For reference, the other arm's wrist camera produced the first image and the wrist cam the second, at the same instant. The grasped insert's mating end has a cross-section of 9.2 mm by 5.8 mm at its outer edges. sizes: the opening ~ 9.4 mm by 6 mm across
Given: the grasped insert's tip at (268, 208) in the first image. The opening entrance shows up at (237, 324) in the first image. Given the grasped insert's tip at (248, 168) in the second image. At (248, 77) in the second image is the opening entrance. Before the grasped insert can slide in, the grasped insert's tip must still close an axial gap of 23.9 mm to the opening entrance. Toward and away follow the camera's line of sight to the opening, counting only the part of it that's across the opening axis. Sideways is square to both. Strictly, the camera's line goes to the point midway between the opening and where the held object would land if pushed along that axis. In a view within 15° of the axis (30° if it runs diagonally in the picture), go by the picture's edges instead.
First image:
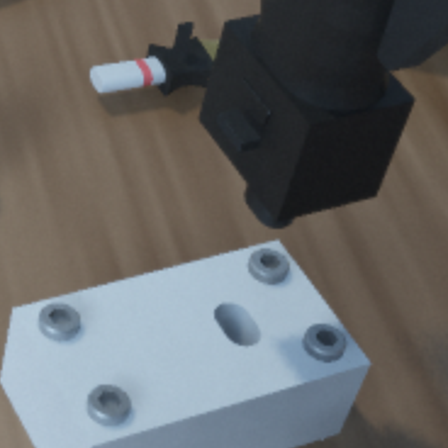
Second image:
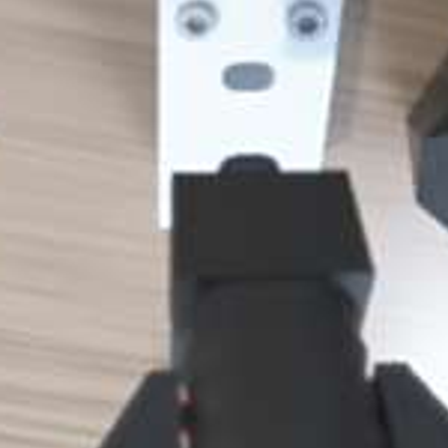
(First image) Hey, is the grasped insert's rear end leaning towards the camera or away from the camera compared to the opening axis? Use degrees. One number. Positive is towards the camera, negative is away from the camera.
-0.1
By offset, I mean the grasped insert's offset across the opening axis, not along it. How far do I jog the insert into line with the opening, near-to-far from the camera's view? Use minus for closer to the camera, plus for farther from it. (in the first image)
-2.0 mm
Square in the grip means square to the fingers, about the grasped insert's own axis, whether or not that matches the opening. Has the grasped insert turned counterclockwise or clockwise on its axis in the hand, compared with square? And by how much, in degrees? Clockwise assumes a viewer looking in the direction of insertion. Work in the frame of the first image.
0.0 degrees
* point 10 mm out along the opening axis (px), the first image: (251, 282)
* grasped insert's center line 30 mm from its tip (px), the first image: (320, 52)
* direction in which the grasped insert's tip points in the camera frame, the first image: [-0.09, 0.70, 0.71]
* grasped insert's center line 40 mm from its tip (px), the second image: (279, 405)
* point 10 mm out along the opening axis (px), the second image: (254, 112)
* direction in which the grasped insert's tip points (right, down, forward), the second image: [0.00, -0.56, 0.83]
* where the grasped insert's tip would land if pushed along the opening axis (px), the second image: (234, 74)
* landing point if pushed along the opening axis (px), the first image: (232, 313)
